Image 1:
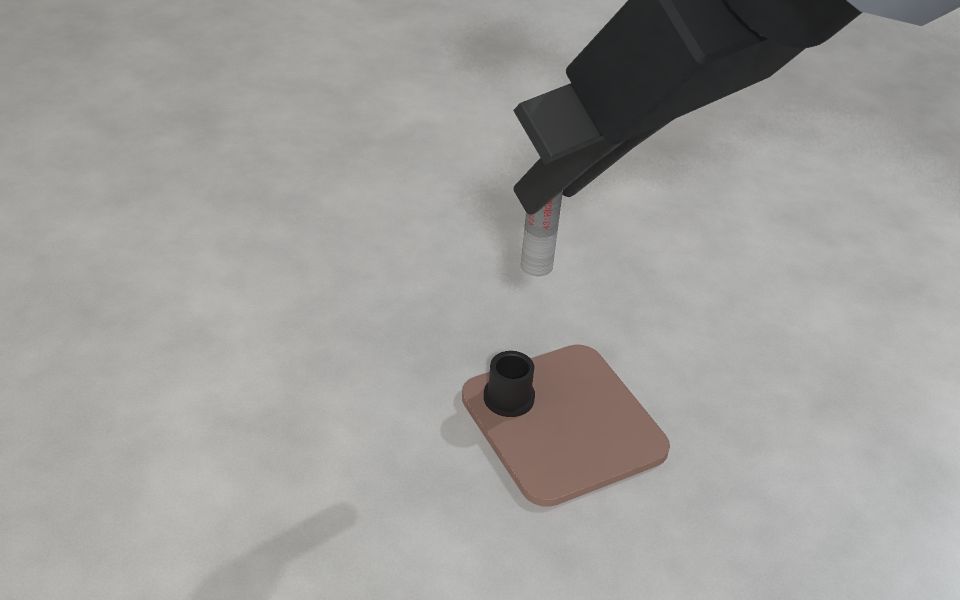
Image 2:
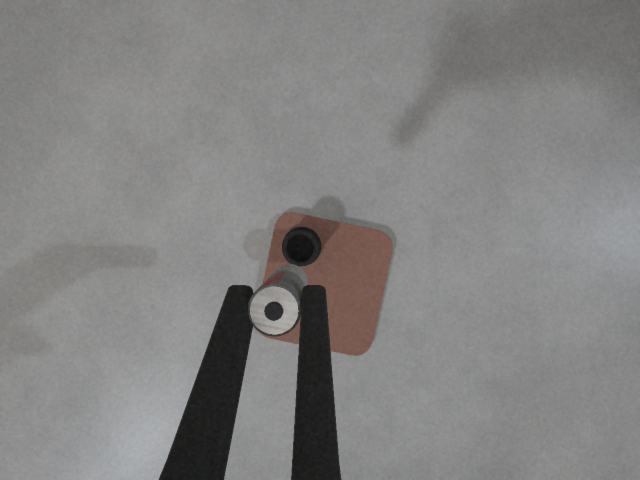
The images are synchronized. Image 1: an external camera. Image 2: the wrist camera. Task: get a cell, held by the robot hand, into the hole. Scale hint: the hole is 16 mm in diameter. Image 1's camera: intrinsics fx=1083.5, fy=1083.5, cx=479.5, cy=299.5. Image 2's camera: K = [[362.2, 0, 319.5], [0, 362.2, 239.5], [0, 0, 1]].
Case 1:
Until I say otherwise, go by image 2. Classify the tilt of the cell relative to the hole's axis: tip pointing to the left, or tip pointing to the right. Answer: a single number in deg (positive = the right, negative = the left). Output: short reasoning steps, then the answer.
Tip at (289, 281)
50 mm back along its center line: (274, 310)
If it were straight, that would be at (274, 310)
The difference has a component of 0.0 px to the right
At about 3.76 px/mm, that's 0.0 / 3.76 = 0.0 mm
Its back end leans asin(0.0 / 50) = 0° that way
Answer: 0

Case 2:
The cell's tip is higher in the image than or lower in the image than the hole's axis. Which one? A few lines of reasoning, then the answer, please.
Tip at (289, 281), hole at (300, 248)
Gap along the axis ≈ 69.6 mm
Pushed straight in, it lands at (299, 263)
Its miss has a component of 15.1 px toward the bottom of the picture
Scale that way ≈ 1.67 px/mm
Offset = 15.1 / 1.67 = 9.0 mm
Answer: lower
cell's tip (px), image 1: (536, 266)
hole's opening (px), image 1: (512, 366)
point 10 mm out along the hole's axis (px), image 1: (513, 351)
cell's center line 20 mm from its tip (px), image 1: (540, 230)
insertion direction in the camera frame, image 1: [-0.05, 0.75, 0.66]
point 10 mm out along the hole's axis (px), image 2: (299, 249)
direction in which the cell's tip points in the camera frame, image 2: [0.00, -0.04, 1.00]
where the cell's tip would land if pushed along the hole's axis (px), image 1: (523, 377)

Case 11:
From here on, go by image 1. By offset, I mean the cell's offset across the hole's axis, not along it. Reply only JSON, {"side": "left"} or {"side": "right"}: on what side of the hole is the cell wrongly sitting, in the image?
{"side": "right"}
